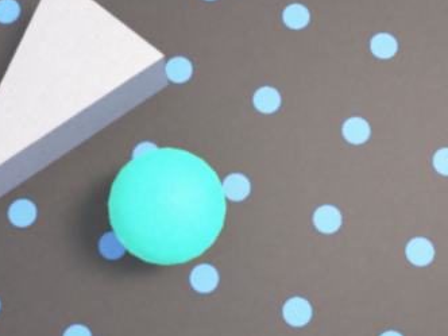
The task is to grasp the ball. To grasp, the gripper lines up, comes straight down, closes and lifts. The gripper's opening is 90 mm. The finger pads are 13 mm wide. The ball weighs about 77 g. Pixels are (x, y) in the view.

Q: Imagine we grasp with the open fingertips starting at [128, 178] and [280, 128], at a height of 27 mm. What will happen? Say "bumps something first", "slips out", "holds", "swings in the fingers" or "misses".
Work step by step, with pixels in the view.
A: Way in: a finger hits the ball at [123, 181].
Answer: bumps something first
